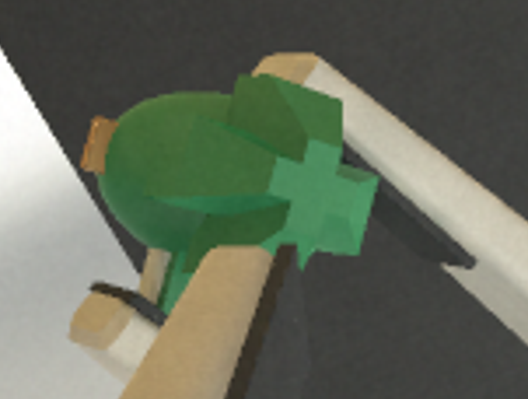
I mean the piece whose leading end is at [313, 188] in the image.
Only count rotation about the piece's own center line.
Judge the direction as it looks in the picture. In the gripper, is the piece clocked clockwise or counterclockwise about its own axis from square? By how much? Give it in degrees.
21° counterclockwise
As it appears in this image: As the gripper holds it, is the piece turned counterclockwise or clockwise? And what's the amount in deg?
21° counterclockwise
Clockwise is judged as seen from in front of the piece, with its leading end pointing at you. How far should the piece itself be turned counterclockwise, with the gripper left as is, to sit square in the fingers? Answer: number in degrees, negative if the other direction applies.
-21
